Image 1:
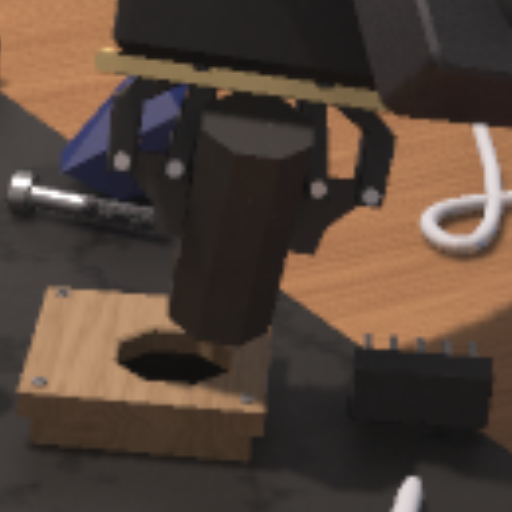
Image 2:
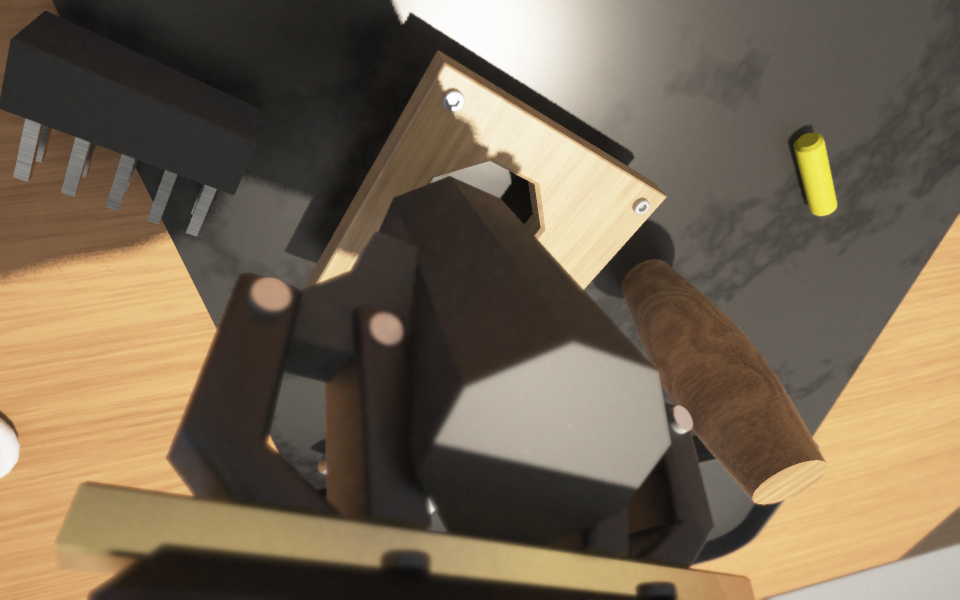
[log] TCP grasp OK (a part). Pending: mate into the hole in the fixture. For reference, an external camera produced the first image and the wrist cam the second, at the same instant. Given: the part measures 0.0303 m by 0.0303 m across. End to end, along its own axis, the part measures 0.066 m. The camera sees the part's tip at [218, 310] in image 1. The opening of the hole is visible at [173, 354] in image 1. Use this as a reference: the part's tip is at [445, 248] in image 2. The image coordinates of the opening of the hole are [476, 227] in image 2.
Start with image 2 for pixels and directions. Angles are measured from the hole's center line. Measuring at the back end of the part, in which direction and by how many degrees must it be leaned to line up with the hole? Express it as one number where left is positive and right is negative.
+5°

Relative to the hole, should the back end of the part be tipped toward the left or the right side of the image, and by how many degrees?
Toward the left side, 5 degrees

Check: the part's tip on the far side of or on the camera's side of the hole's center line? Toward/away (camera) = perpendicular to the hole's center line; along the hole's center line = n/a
Camera's side

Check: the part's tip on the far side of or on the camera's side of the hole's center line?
Camera's side

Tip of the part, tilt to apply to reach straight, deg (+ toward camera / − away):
13°

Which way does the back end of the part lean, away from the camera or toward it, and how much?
Toward the camera, 13 degrees.

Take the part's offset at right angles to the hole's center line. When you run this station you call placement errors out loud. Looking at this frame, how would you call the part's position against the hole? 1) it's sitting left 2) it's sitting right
1

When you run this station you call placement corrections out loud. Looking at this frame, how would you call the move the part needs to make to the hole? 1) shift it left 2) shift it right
2
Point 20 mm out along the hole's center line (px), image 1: [177, 293]
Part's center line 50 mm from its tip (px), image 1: [247, 171]
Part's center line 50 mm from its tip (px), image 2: [512, 380]
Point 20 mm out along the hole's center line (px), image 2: [496, 277]
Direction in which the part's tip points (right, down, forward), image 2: [-0.25, -0.45, 0.86]
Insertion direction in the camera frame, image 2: [-0.23, -0.65, 0.73]
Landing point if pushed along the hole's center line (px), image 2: [433, 211]
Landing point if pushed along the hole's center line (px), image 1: [215, 356]
